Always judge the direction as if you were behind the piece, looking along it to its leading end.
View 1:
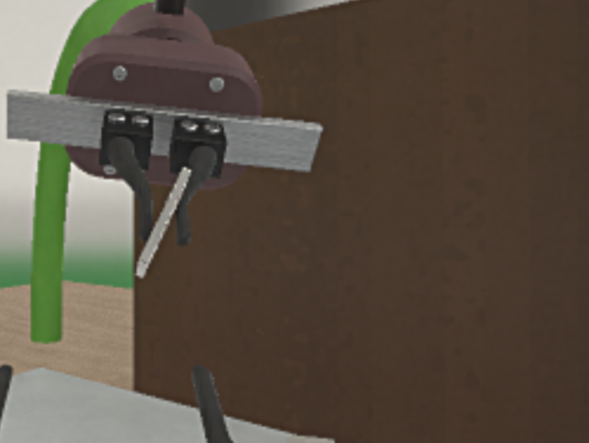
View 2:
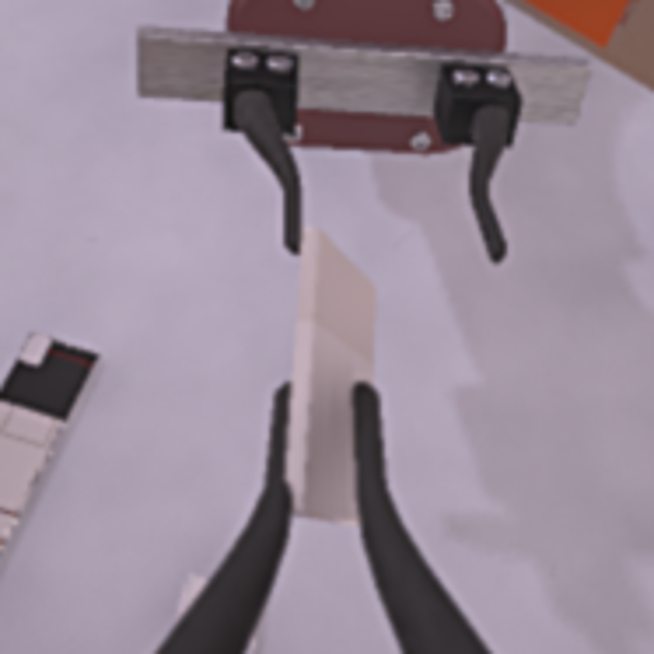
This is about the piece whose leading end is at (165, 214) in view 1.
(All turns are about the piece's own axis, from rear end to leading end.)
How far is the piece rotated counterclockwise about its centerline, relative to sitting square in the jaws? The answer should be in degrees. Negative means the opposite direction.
20
